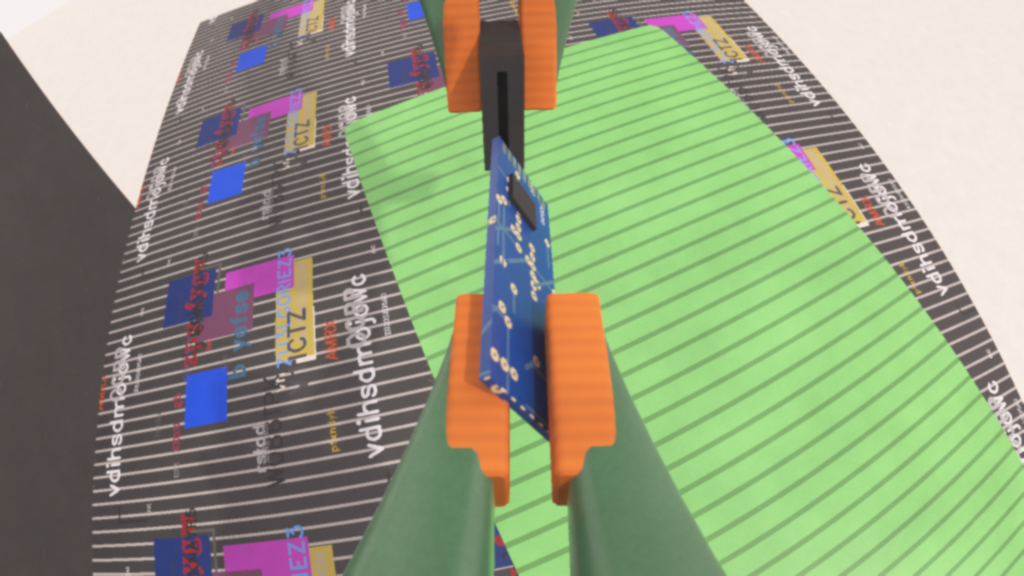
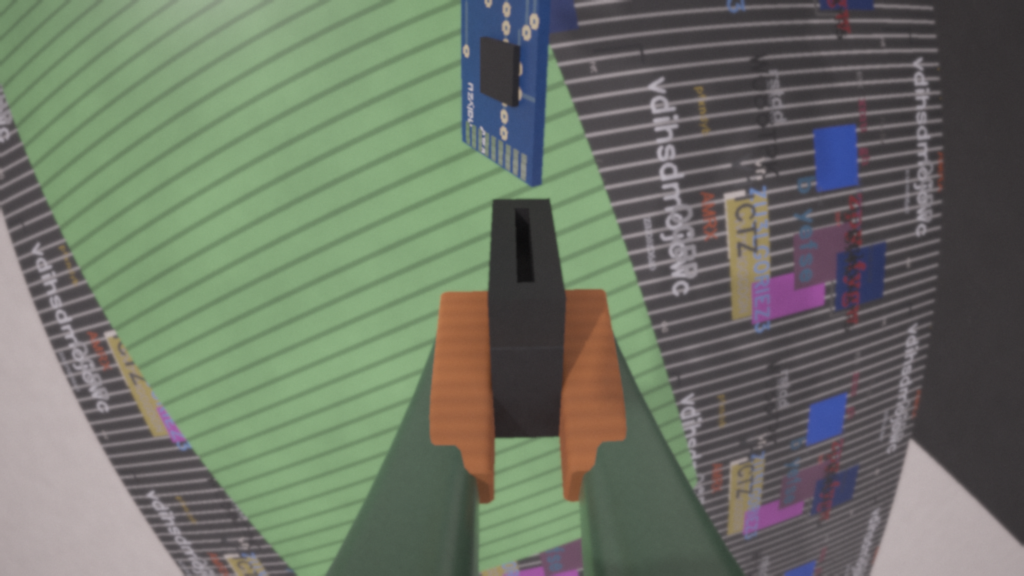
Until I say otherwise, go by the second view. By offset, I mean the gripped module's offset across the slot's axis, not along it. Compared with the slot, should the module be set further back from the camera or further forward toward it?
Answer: Further forward
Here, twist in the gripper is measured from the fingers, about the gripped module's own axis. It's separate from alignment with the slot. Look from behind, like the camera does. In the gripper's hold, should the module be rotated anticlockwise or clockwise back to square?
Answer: It should be rotated clockwise by 30 degrees.
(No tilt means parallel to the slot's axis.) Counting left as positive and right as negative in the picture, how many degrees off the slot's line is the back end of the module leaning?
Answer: -2°
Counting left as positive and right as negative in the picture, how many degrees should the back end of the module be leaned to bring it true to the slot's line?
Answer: 2°
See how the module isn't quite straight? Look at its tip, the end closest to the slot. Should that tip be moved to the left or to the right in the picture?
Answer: Right
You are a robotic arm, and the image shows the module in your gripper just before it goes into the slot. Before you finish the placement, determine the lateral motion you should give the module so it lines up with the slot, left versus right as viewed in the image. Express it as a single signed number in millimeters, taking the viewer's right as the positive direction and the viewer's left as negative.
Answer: +3.3 mm
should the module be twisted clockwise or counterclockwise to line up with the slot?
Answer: clockwise
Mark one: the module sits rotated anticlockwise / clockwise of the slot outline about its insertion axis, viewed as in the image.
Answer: anticlockwise
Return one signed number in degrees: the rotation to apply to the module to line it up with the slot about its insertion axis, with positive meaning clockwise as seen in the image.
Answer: 30
